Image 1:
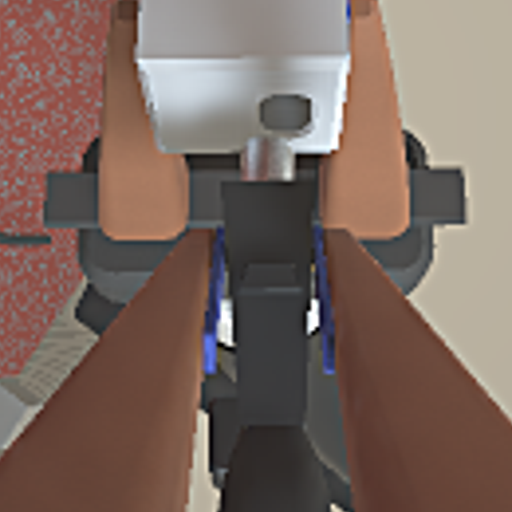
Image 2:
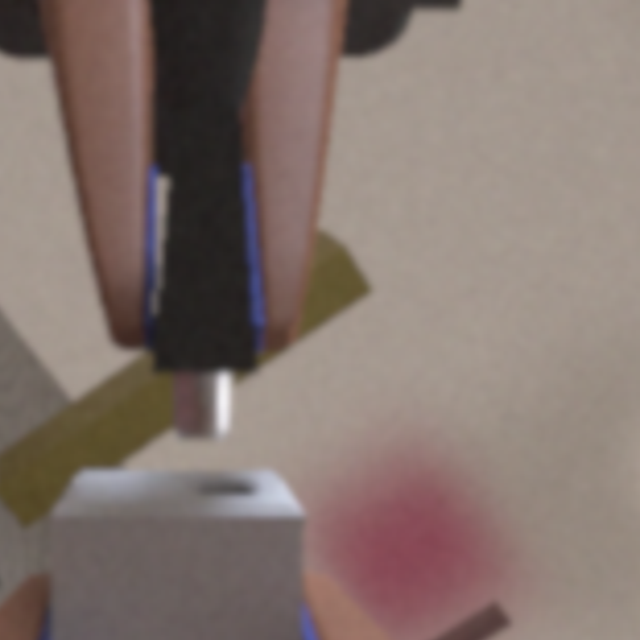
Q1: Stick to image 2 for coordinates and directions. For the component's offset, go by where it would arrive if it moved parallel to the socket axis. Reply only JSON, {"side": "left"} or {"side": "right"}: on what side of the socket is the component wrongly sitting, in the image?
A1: {"side": "left"}
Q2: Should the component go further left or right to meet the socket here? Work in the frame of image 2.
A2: right
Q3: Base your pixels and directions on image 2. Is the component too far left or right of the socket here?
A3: left
